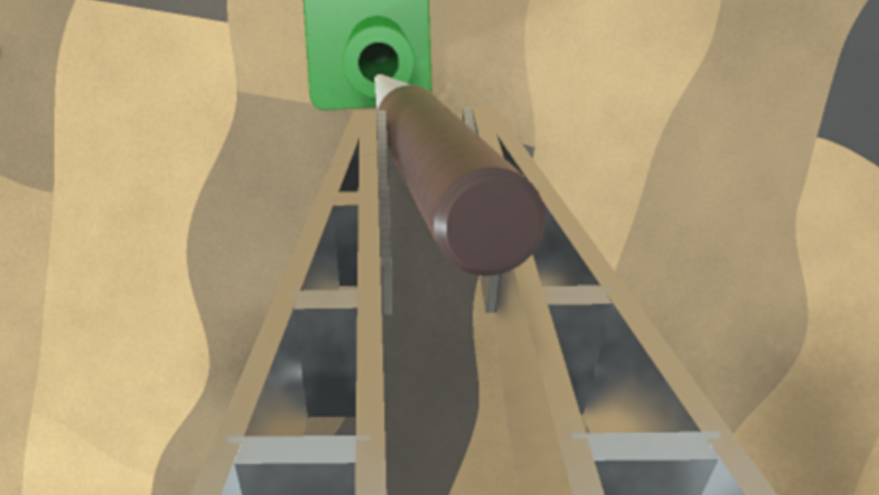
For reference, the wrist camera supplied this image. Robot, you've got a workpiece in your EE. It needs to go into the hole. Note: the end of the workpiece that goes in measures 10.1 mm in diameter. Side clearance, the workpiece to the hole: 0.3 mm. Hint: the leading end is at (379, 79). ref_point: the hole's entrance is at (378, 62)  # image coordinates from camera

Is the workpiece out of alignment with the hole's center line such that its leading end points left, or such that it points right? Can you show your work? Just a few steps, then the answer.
Leading end at (379, 79)
50 mm back along its center line: (411, 120)
If it were straight, that would be at (382, 120)
The difference has a component of 28.8 px right
At about 6.29 px/mm, that's 28.8 / 6.29 = 4.6 mm
Its rear end leans asin(4.6 / 50) = 5° that way, so its leading end points left
Answer: left
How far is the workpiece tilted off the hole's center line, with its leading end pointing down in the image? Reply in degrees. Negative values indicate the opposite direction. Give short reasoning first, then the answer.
Leading end at (379, 79)
50 mm back along its center line: (411, 120)
If it were straight, that would be at (382, 120)
The difference has a component of 0.7 px down in the image
At about 6.19 px/mm, that's 0.7 / 6.19 = 0.1 mm
Its rear end leans asin(0.1 / 50) = 0° that way
Answer: 0
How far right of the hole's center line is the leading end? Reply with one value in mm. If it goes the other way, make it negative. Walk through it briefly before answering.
Leading end at (379, 79), hole at (378, 62)
Gap along the axis ≈ 26.5 mm
Pushed straight in, it lands at (378, 65)
Its miss has a component of 0.0 px right
Scale that way ≈ 3.91 px/mm
Offset = 0.0 / 3.91 = 0.0 mm
Answer: 0.0
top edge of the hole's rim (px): (378, 41)
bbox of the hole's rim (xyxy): [357, 41, 399, 83]
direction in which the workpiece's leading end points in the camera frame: [-0.06, -0.22, 0.97]
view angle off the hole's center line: 6°
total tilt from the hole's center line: 5°
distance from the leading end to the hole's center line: 0.8 mm
